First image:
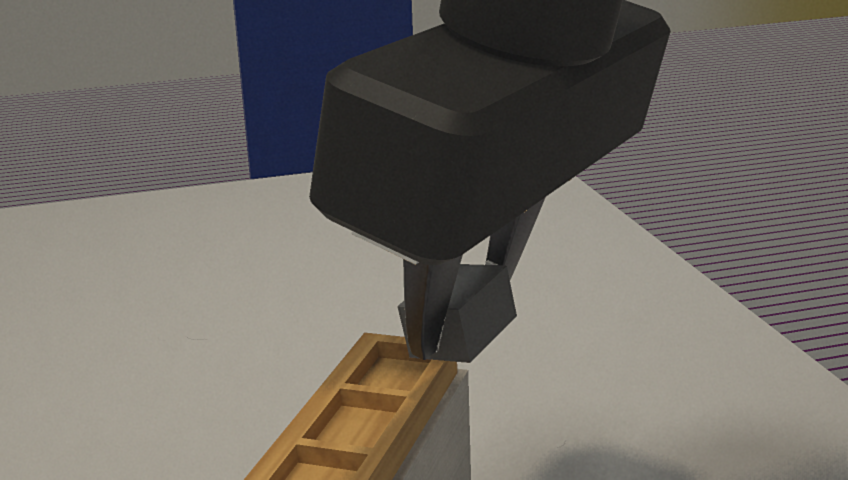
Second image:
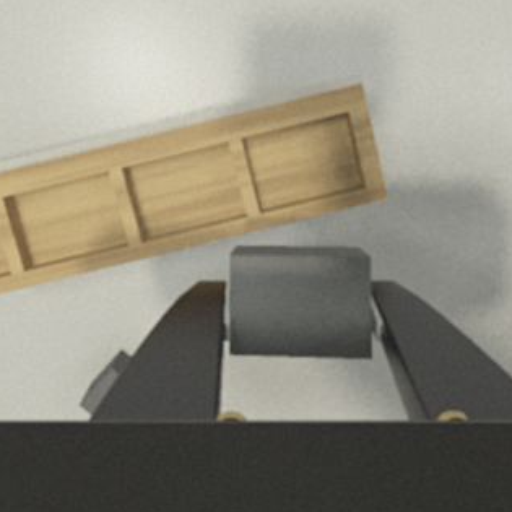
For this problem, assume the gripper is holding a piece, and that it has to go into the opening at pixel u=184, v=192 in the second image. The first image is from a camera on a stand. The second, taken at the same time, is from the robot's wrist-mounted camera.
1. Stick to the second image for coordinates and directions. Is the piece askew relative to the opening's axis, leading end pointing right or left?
Right

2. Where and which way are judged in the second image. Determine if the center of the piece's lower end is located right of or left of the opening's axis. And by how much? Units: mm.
36 mm right

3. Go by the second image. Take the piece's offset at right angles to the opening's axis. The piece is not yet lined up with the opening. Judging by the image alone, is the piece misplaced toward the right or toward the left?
Toward the right

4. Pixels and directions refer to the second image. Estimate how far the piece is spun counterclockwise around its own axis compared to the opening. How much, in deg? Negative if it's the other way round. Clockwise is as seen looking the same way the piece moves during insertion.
-14

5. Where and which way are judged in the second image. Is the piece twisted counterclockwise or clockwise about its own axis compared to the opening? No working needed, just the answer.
Clockwise

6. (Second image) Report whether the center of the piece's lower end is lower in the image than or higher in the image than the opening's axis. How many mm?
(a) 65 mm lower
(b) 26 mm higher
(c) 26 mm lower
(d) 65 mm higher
c

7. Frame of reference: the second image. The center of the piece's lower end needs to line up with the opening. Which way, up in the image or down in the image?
Up

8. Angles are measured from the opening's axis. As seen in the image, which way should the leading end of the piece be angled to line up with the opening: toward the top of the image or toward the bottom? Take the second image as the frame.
top

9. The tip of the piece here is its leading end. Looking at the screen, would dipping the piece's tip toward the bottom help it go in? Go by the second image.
No
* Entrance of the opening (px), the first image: (355, 416)
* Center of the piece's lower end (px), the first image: (464, 337)
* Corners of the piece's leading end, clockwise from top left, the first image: (411, 357), (459, 314), (515, 317), (470, 363)
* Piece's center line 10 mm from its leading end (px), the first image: (459, 313)
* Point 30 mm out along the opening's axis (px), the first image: (350, 342)
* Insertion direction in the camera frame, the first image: [0.04, 0.93, 0.36]
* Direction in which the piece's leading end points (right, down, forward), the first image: [0.21, 0.92, 0.34]
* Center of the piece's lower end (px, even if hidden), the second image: (296, 289)
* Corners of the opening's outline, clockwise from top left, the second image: (121, 167), (228, 141), (247, 217), (141, 243)
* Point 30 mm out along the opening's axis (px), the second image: (172, 210)
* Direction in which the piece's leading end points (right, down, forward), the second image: [0.07, 0.07, 1.00]
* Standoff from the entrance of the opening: 22 mm
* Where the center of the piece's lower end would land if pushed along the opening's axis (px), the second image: (289, 266)
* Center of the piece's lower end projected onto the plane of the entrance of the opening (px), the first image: (465, 390)

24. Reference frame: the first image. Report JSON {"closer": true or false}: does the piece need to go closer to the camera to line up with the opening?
{"closer": true}

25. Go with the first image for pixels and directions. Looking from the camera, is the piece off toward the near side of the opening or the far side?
Far side
